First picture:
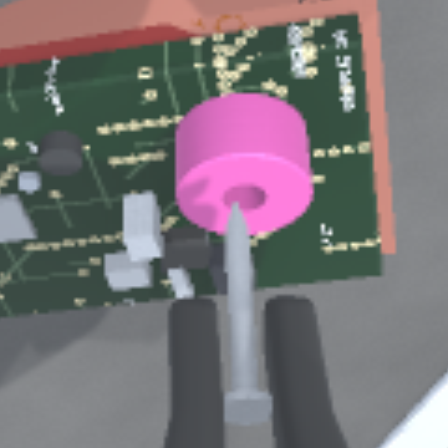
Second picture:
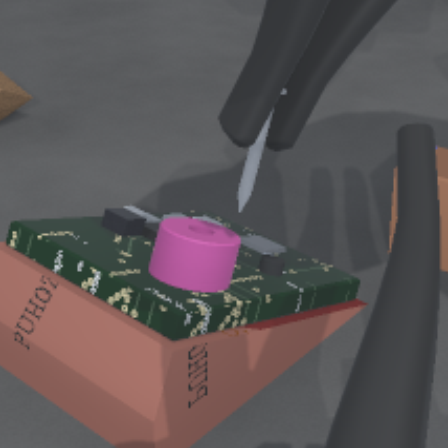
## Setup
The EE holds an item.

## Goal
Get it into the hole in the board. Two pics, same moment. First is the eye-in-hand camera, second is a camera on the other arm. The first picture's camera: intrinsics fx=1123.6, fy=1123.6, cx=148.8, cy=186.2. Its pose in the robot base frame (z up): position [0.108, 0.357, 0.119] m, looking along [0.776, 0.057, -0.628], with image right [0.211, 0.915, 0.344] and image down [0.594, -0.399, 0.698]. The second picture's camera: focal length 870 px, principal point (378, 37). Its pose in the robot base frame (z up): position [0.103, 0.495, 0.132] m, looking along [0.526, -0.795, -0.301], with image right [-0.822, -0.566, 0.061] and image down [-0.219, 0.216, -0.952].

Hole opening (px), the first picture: (244, 198)
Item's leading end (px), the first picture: (235, 202)
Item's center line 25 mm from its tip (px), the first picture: (245, 390)
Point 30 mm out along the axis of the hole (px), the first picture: (257, 409)
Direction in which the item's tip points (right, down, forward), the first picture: [0.00, -0.79, 0.61]
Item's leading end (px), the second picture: (239, 212)
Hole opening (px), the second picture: (201, 230)
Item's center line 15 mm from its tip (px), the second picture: (257, 143)
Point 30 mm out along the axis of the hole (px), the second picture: (237, 95)
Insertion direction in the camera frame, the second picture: [-0.26, 0.97, 0.00]
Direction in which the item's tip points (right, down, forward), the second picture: [-0.26, 0.97, 0.00]
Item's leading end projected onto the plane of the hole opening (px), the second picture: (231, 243)
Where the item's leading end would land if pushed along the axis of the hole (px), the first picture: (232, 157)
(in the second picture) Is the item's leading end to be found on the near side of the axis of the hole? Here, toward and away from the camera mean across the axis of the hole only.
Yes
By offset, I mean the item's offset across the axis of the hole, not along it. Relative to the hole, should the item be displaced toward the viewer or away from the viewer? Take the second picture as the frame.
Away from the viewer
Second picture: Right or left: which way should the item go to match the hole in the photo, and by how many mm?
Left, 6.8 mm
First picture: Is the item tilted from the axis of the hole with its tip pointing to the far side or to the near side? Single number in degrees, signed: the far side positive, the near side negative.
0
